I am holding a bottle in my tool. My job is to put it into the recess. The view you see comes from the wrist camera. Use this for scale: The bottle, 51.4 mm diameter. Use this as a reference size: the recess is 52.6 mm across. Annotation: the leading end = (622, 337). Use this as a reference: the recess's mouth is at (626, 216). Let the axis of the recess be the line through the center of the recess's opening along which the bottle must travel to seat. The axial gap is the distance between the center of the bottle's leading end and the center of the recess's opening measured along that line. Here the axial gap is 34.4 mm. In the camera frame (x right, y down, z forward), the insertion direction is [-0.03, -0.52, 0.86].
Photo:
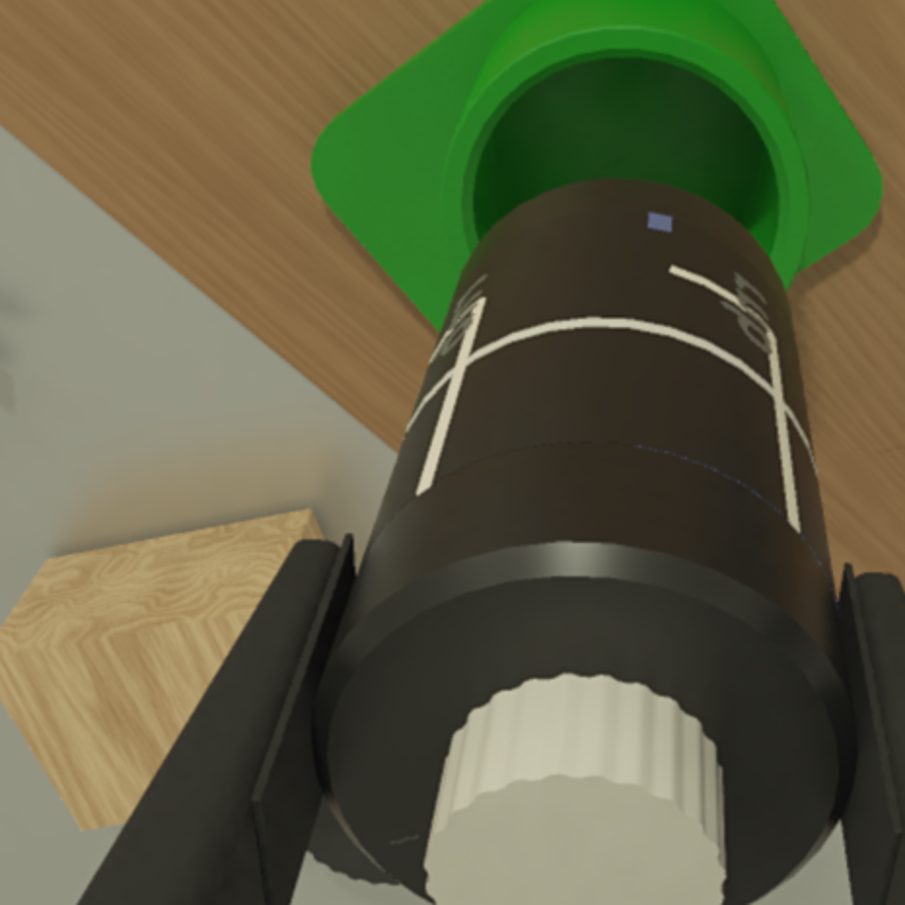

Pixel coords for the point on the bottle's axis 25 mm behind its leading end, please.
(615, 421)

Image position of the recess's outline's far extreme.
(621, 355)

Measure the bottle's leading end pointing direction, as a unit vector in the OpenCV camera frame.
[0.00, -0.54, 0.84]

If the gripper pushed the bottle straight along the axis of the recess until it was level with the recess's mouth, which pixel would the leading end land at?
(625, 252)

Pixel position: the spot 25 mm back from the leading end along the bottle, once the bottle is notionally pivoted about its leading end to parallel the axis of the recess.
(619, 416)

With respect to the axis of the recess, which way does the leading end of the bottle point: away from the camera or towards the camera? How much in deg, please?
2° towards

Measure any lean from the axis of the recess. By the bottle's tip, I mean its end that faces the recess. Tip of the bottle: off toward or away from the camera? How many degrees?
Toward, 2°

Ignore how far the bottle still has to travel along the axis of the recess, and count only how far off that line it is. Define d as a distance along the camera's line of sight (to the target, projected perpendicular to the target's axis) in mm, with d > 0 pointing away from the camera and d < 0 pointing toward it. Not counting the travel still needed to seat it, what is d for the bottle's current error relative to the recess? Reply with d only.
7

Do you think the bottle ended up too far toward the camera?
No

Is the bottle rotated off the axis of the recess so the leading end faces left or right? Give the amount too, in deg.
1° right
